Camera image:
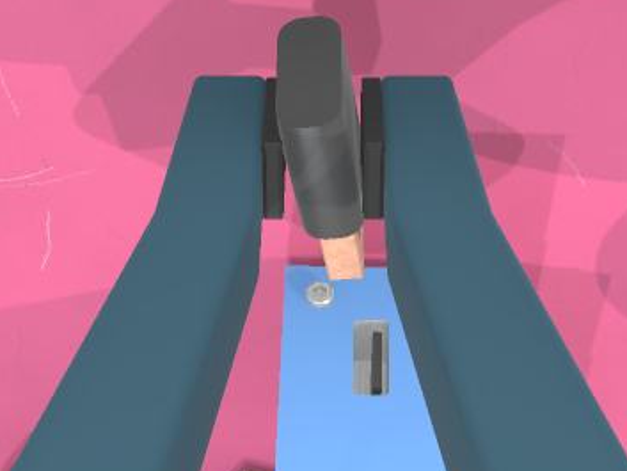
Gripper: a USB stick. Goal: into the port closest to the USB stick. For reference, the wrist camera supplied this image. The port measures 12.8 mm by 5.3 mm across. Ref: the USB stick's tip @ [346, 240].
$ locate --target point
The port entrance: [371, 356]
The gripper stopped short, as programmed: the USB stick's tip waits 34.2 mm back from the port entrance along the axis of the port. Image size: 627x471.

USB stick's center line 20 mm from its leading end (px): [324, 142]
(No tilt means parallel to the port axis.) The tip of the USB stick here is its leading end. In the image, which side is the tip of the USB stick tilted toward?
Right
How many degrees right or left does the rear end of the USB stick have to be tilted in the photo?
8.0° right.
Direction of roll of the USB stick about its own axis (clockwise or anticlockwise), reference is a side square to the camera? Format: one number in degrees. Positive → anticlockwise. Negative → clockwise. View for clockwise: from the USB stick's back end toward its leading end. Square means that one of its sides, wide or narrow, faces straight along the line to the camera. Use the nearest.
-9.5
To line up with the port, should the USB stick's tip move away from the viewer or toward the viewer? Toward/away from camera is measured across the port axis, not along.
Away
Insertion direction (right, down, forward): [0.00, 0.63, 0.77]
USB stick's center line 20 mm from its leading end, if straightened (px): [348, 141]
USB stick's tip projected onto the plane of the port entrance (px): [343, 376]
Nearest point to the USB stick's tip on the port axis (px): [378, 219]
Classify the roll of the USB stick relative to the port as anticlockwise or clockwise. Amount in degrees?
Anticlockwise, 1.5°
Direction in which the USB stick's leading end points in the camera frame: [0.14, 0.63, 0.77]
